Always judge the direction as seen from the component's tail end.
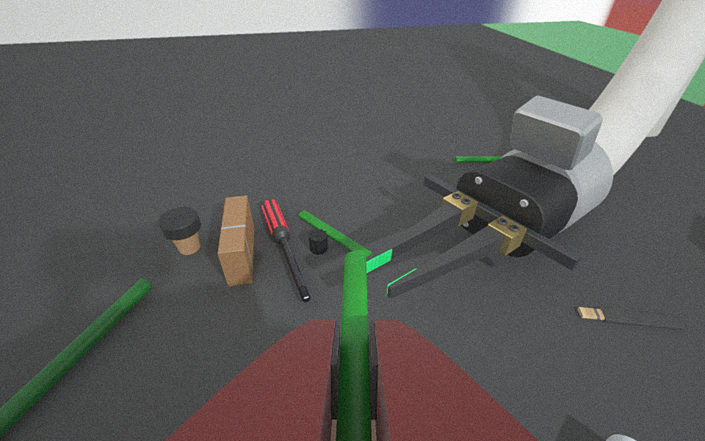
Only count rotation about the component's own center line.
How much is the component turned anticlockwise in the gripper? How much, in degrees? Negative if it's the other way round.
17
